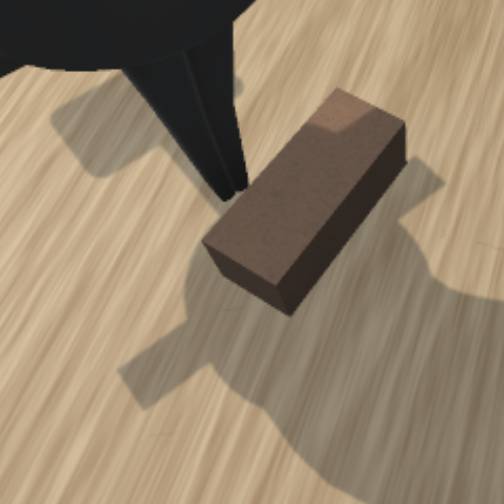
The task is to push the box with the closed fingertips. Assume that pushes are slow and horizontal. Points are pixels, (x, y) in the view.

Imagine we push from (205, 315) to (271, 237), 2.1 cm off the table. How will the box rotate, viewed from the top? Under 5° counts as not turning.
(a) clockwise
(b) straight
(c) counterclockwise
b
